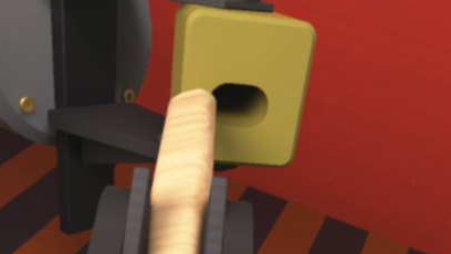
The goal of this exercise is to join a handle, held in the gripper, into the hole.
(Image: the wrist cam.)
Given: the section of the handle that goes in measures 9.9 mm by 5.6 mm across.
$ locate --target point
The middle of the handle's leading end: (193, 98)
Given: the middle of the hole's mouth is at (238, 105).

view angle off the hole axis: 15.0°
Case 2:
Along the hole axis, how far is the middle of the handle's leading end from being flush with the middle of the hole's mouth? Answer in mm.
Hard to tell when looking along the axis: probably 0 to 11 mm. A side view would settle it.
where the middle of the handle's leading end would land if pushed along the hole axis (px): (192, 97)
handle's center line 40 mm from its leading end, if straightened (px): (216, 154)
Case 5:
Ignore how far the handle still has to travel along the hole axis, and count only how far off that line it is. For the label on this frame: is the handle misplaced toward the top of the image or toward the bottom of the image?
Top
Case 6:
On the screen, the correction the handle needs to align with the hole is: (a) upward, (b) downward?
(b) downward
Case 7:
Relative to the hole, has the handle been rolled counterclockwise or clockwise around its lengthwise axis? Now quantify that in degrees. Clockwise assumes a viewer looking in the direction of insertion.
counterclockwise, 21.1°
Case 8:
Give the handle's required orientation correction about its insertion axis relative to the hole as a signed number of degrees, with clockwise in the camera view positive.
21.1°
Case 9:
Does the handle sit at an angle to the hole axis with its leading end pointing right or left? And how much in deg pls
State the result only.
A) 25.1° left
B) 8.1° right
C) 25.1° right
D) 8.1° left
B
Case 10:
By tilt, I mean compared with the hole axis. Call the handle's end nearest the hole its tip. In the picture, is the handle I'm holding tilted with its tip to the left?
No
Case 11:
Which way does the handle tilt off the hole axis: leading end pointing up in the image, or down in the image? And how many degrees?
up, 12.4°
